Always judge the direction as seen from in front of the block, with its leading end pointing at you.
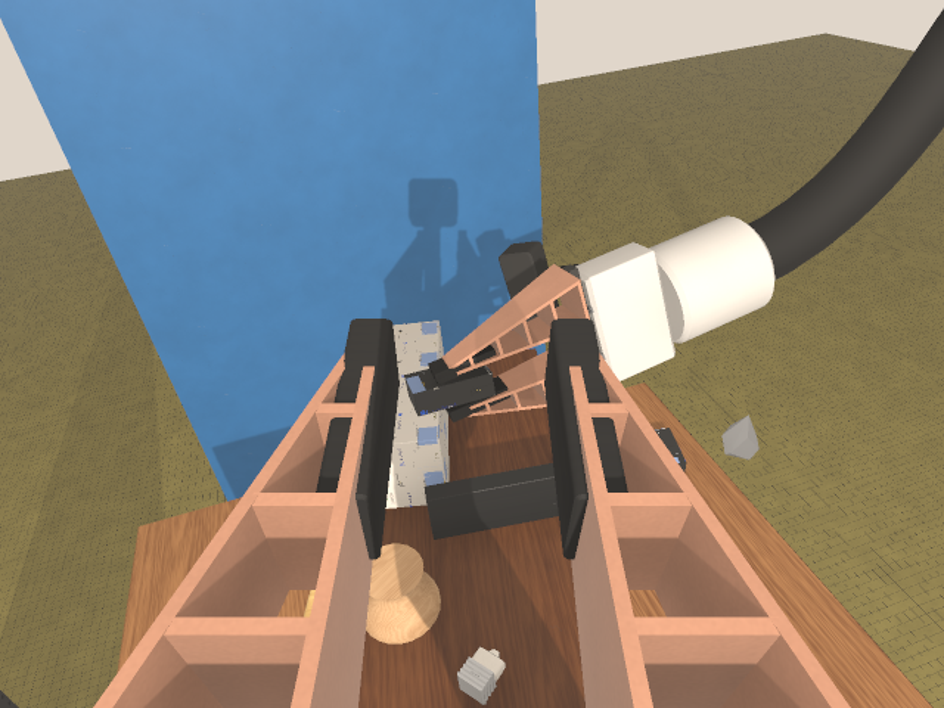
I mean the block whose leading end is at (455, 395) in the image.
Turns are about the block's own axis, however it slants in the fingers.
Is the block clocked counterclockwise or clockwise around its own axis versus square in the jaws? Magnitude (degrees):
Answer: Clockwise, 9 degrees
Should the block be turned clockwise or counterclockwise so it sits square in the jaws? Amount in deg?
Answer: Counterclockwise, 9 degrees
